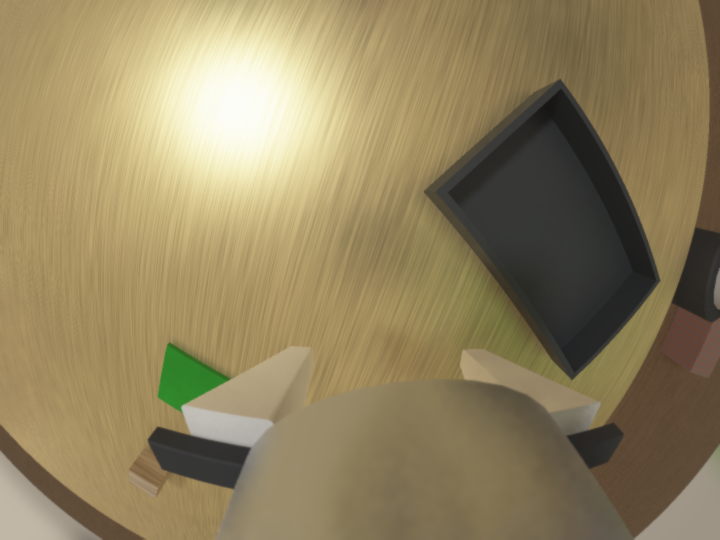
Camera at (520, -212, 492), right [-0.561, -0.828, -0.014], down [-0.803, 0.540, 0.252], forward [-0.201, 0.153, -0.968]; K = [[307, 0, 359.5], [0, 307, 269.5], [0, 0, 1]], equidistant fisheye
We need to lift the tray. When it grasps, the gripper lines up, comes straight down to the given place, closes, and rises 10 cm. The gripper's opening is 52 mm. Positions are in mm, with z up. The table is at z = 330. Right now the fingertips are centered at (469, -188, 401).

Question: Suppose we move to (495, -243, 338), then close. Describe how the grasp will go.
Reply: It's held firmly, and lifts cleanly.
